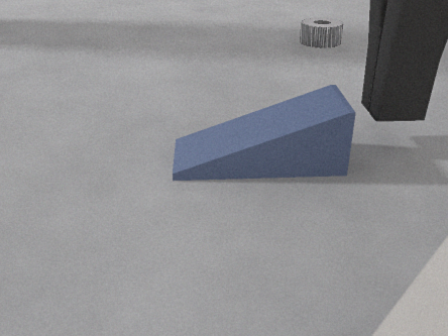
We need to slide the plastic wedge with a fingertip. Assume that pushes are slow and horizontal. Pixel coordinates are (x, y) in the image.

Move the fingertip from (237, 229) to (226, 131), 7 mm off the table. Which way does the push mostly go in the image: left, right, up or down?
up

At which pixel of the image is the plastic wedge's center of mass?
(279, 139)

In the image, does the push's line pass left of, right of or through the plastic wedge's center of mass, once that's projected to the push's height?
Left of it

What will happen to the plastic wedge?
It slides, and turns clockwise by about 55° (seen from above).
